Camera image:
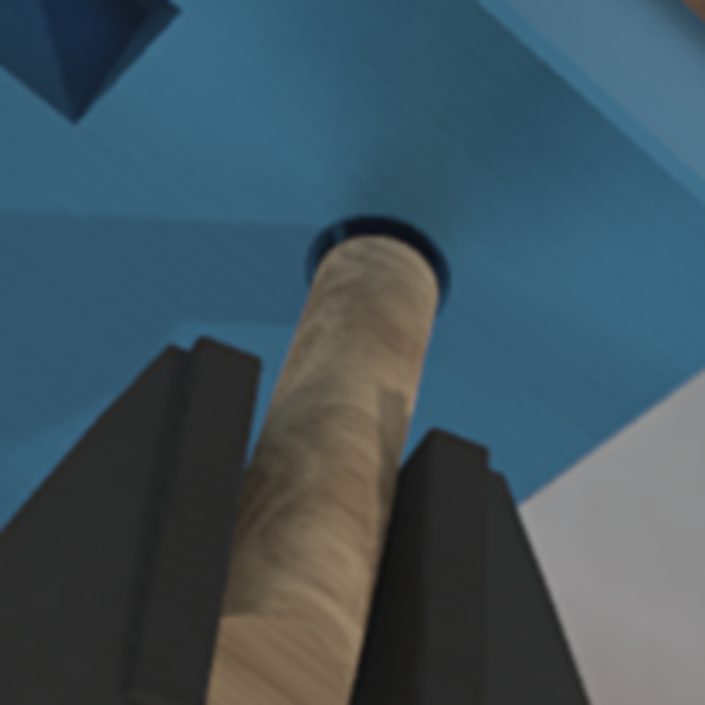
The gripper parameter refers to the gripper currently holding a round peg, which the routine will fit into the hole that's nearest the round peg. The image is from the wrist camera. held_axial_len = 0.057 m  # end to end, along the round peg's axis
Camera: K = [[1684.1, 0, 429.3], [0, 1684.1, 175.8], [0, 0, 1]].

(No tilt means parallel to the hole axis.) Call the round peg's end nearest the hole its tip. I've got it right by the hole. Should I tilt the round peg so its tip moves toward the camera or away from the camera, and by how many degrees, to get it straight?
Tip toward the camera, 5°
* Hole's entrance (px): [377, 276]
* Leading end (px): [375, 291]
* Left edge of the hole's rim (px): [314, 258]
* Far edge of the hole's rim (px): [363, 326]
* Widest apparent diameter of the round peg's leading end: 122 px
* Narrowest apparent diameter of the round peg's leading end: 105 px
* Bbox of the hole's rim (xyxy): [313, 221, 441, 329]
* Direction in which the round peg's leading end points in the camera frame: [0.11, -0.43, 0.90]
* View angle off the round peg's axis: 30°
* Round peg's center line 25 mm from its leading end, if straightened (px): [330, 450]
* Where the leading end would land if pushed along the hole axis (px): [379, 279]
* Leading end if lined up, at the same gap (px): [374, 288]
